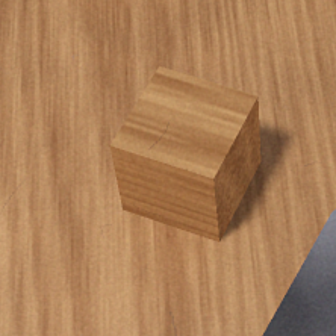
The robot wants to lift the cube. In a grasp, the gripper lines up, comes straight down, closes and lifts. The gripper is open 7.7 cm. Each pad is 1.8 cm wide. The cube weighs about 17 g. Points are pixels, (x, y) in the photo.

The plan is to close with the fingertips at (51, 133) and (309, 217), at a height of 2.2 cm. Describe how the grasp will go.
It's held firmly, and lifts cleanly.
